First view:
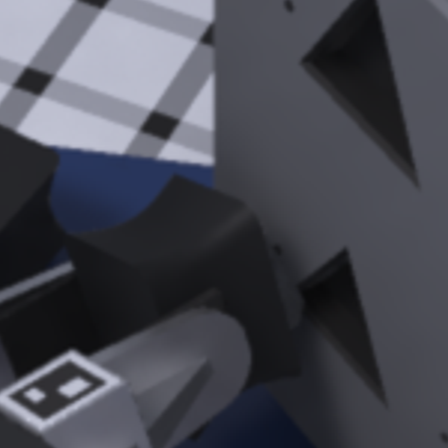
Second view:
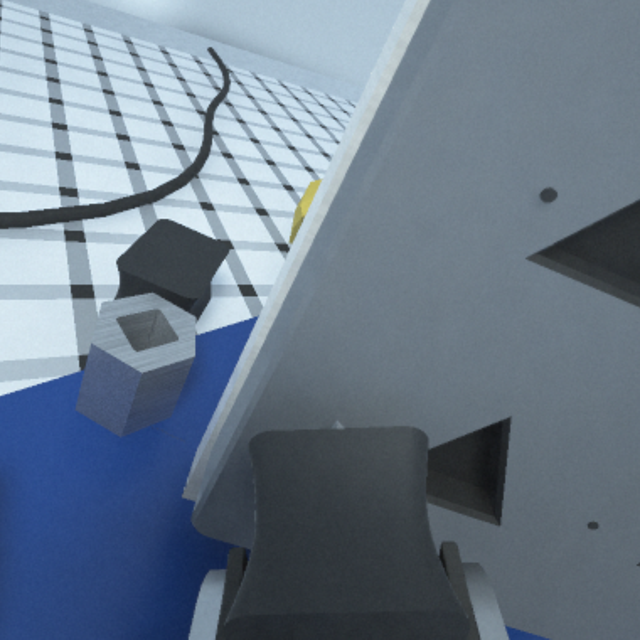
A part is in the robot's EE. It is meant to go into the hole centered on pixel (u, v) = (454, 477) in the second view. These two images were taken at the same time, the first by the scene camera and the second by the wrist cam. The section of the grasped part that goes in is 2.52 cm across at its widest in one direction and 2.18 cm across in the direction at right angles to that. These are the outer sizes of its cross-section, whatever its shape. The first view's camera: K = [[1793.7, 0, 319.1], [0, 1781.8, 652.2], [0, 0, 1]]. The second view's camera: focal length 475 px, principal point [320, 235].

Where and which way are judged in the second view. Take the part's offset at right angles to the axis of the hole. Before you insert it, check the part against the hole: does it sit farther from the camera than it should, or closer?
Closer
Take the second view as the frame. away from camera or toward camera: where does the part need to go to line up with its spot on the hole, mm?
away from camera, 6.9 mm
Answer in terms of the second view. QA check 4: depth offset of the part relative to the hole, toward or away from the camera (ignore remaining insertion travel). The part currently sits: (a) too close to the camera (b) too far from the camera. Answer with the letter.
a
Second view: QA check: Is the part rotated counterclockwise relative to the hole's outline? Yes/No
Yes
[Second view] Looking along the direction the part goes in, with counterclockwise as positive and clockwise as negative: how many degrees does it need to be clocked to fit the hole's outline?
-26°
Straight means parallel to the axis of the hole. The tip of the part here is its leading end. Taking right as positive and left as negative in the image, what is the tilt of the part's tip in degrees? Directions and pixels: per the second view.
-4°
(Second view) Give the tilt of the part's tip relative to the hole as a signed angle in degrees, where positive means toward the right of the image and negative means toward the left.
-4°
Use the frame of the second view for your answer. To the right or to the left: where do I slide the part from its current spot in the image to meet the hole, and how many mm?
To the right, 20.6 mm
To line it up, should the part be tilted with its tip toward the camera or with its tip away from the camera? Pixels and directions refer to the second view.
Tilt it 2° with its tip away from the camera.
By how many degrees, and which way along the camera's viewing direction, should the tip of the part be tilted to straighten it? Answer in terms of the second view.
2° away from the camera
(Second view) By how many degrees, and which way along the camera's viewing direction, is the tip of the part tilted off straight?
2° toward the camera
